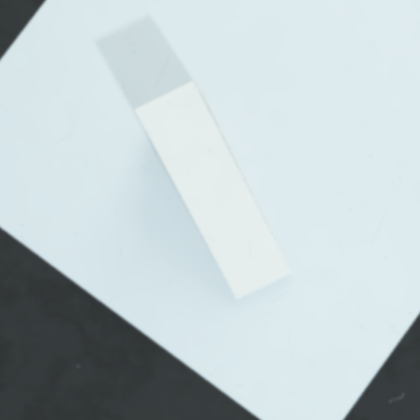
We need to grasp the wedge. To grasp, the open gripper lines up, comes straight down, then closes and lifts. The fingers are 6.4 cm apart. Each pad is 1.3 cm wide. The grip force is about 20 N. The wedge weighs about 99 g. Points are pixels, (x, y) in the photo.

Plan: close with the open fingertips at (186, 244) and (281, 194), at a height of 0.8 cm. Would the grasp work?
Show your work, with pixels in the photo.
Way in: clear.
The fingers overlap it by 1.4 cm from their tips.
Width at the pads: 3.5 cm
Once gripped, the pads press on it head-on.
Weight: about 99 g
Center of mass: (204, 169), 3.3 cm horizontally from the middle of where it's gripped
The pads can hold that.
Answer: Yes
